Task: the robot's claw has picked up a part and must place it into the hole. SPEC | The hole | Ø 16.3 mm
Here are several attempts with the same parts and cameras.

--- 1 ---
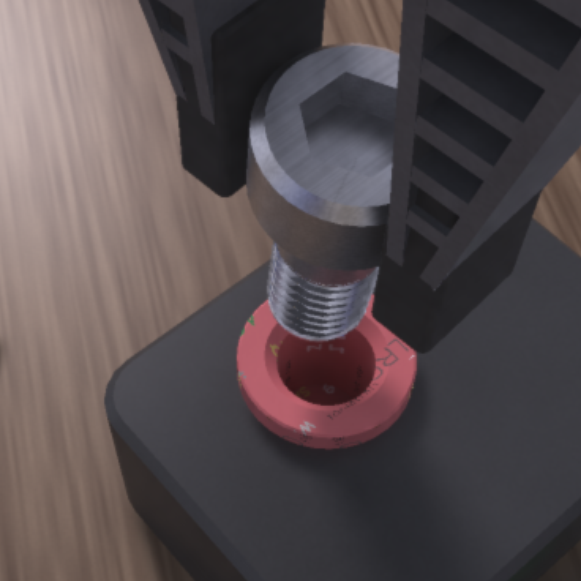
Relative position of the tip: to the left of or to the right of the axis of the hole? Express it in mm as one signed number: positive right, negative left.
-3

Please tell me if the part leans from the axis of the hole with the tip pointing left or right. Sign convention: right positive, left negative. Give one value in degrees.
-4

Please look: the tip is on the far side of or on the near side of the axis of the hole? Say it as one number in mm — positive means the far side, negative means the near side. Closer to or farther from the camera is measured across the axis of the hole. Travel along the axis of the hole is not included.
4

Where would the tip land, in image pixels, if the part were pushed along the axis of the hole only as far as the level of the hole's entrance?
(313, 332)

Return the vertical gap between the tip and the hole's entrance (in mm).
11 mm

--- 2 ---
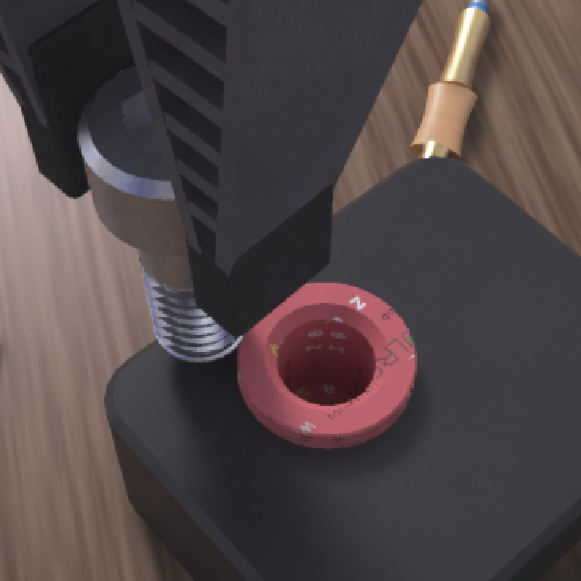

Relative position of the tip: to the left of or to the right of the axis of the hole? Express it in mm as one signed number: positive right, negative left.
-21

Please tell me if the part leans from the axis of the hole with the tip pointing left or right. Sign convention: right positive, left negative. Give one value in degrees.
2

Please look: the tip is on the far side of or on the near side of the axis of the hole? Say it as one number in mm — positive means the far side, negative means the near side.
5

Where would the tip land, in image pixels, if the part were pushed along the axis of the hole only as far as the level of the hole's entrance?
(201, 326)

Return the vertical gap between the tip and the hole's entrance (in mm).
0 mm

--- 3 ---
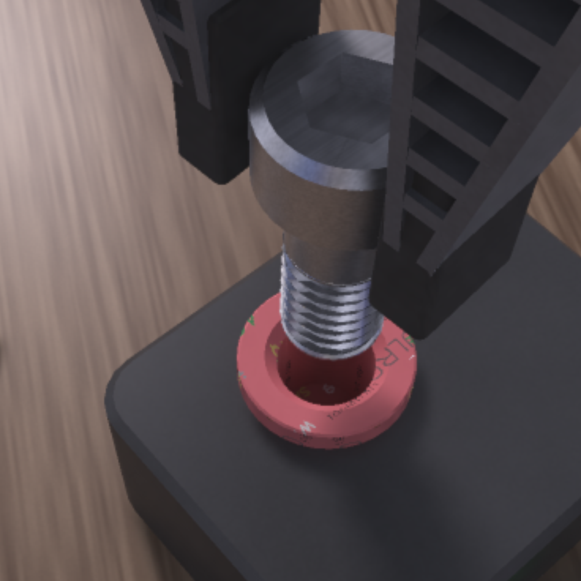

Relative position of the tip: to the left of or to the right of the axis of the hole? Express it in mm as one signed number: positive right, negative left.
0

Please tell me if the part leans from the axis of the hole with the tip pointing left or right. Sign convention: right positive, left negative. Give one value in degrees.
0

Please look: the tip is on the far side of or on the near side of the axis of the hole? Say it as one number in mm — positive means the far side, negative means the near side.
0

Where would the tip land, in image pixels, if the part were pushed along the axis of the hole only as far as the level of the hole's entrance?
(326, 355)

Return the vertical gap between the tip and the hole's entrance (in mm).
11 mm

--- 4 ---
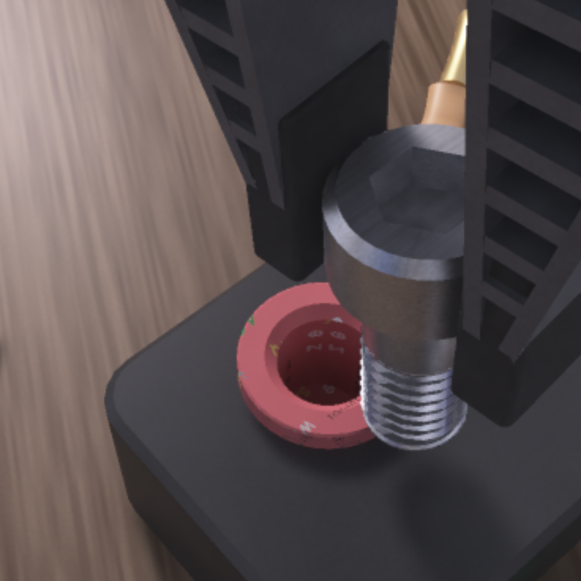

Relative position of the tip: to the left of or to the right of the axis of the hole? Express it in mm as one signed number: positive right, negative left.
15

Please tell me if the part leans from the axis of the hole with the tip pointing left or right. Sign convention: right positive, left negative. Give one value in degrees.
6

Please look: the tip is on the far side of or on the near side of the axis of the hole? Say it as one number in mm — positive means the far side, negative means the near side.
-10

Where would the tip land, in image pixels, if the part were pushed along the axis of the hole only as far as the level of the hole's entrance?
(408, 425)

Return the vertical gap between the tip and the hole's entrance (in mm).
5 mm

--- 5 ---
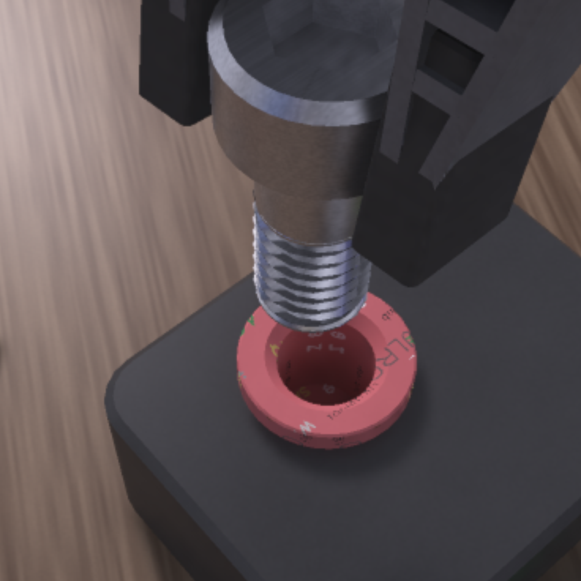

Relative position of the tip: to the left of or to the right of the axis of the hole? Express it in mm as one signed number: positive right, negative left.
-3

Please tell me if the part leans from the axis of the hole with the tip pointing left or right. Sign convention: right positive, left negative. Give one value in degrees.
0

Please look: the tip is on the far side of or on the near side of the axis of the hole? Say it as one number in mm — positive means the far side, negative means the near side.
-5

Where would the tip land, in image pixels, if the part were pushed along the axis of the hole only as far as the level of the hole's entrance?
(303, 379)

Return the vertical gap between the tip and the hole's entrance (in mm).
26 mm

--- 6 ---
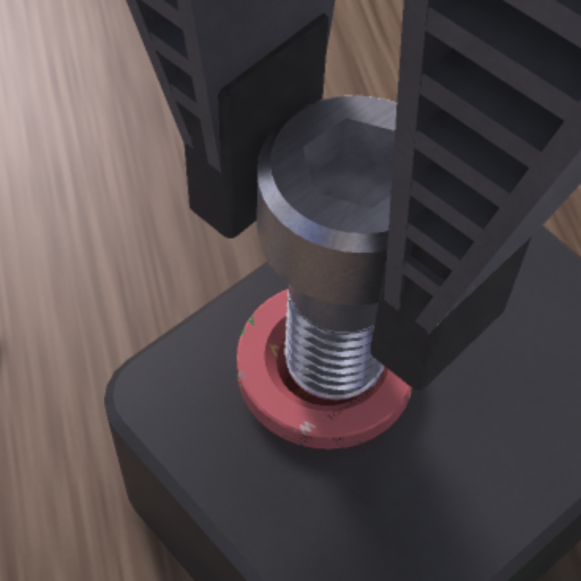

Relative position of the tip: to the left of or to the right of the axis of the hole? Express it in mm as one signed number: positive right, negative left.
1

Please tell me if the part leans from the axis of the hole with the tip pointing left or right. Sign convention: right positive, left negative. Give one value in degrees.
0

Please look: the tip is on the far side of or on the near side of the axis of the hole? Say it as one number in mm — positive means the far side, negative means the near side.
-2

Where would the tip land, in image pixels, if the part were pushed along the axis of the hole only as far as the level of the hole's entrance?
(333, 364)

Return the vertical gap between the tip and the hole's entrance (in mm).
2 mm

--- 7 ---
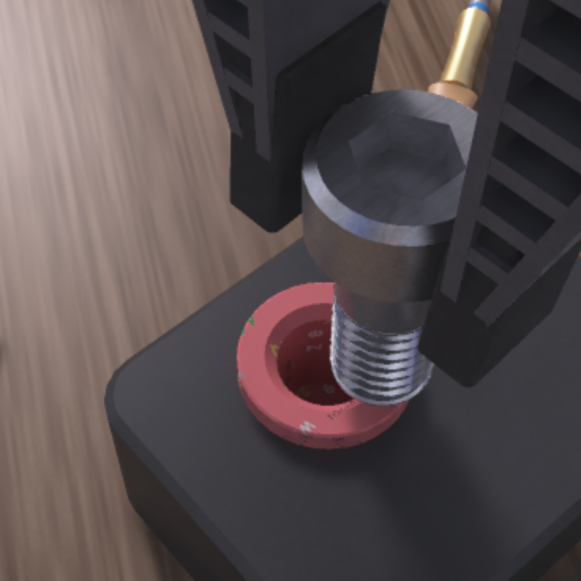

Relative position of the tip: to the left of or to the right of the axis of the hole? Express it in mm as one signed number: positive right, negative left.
9

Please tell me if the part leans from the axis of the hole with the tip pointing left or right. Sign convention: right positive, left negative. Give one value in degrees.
2

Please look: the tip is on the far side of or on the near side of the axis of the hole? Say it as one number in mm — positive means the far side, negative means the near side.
-3

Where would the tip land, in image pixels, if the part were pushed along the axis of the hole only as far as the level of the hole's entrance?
(377, 379)

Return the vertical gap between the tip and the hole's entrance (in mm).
5 mm

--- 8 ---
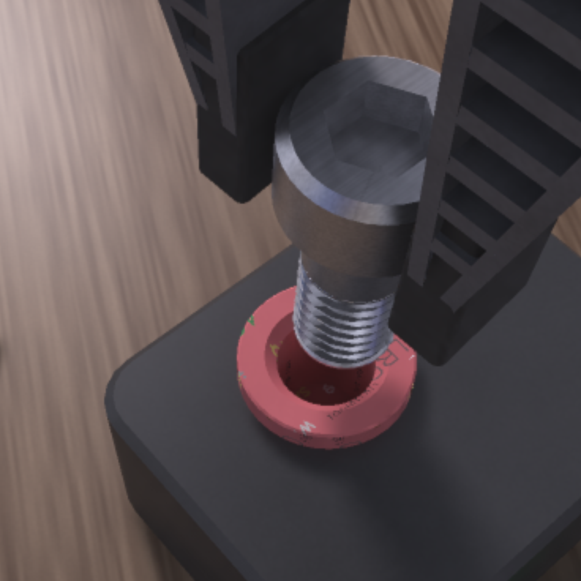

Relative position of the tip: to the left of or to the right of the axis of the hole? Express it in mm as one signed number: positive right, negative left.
2

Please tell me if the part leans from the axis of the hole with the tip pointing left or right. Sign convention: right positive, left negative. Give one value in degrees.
-2

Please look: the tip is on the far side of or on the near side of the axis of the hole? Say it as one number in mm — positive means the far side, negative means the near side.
0

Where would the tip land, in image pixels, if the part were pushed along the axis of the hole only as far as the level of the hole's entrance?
(339, 354)

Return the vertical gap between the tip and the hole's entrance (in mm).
9 mm
